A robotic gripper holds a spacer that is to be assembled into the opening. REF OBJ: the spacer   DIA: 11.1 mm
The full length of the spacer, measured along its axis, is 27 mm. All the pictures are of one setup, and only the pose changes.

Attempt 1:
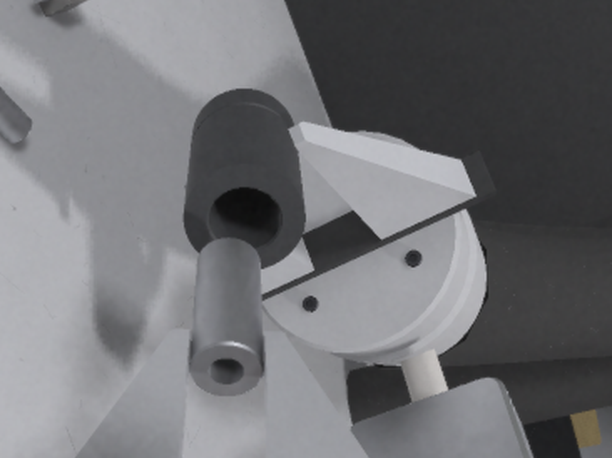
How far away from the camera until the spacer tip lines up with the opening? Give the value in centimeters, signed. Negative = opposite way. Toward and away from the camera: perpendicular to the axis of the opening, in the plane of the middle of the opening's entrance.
-0.4
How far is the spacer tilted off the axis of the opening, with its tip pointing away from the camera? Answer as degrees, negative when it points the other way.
0
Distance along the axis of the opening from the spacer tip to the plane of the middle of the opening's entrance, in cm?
0.8 cm

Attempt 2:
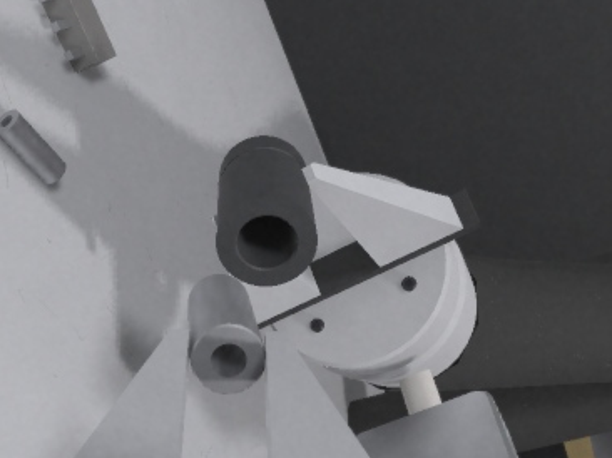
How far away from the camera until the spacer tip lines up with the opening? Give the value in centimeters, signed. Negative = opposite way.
0.5
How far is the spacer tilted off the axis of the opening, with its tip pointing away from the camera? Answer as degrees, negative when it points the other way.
17
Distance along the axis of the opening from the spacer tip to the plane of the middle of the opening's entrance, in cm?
2.9 cm

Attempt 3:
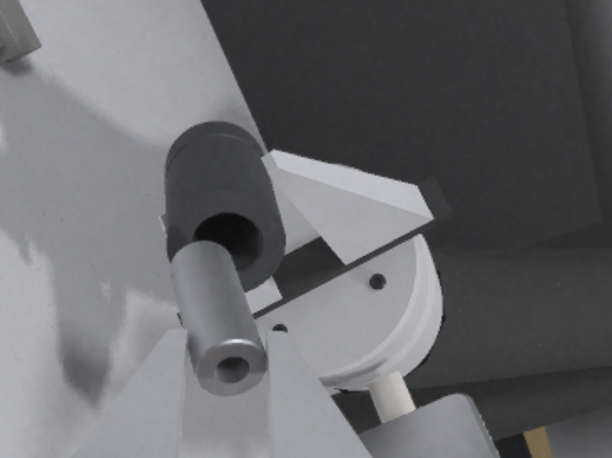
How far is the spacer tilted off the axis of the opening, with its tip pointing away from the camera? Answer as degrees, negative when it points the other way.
-2
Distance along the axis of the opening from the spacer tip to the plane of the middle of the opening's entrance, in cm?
0.7 cm

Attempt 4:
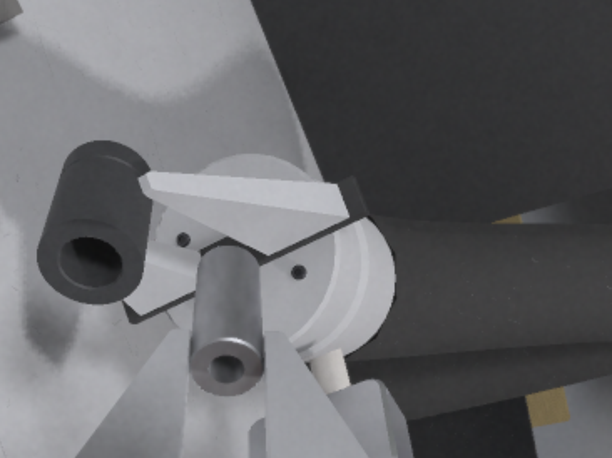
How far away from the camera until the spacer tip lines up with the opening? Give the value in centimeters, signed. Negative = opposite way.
1.7
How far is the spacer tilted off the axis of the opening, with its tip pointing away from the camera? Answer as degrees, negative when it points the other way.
6
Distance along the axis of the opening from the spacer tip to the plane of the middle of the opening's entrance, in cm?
2.0 cm

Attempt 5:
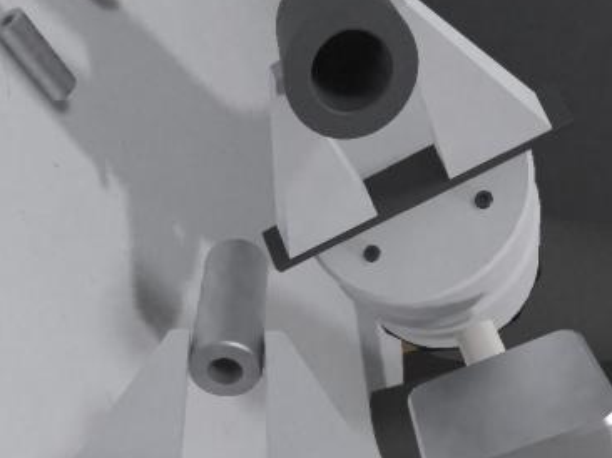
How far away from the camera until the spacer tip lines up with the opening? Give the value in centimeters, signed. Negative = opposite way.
-2.5
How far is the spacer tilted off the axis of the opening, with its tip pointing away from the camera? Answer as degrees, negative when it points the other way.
-3
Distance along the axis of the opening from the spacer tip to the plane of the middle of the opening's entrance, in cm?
1.2 cm

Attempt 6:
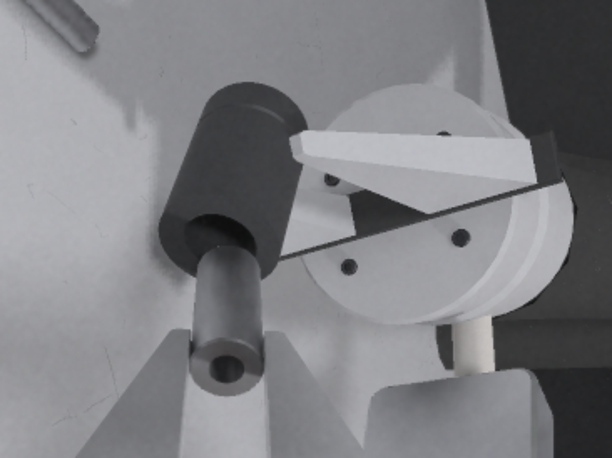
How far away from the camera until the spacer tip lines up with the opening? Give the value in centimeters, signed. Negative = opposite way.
-0.3
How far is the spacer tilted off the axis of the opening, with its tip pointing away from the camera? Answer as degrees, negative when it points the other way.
19
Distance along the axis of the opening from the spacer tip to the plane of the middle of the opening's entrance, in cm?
0.3 cm
